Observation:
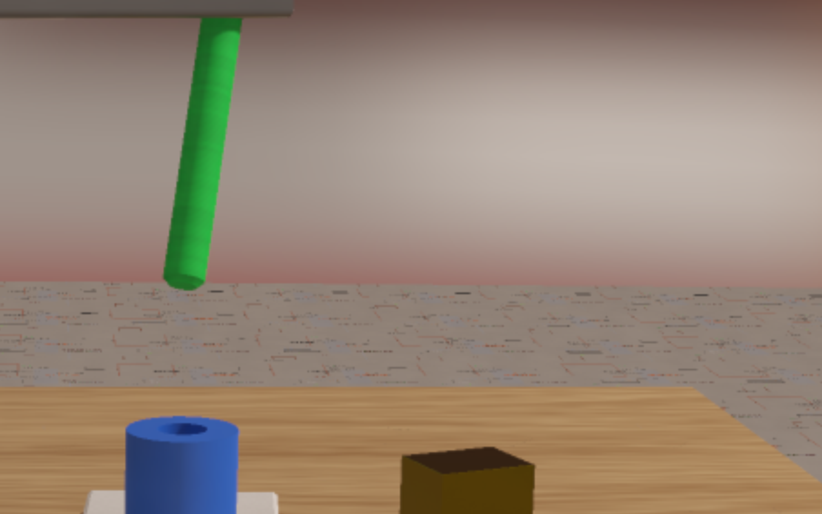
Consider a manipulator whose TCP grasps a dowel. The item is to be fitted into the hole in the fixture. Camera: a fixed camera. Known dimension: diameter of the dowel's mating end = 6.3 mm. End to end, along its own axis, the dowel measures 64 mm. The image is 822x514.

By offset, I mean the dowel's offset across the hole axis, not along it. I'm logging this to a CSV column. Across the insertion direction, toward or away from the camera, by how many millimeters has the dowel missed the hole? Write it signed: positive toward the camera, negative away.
3.6

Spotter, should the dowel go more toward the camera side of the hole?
No

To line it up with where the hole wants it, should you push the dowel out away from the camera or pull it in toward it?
Push out

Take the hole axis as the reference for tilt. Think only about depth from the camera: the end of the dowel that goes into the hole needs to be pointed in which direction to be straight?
Away from the camera

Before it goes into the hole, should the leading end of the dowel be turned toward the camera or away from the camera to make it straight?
away

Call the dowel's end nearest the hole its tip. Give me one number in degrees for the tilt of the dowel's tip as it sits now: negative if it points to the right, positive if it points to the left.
+6.7°
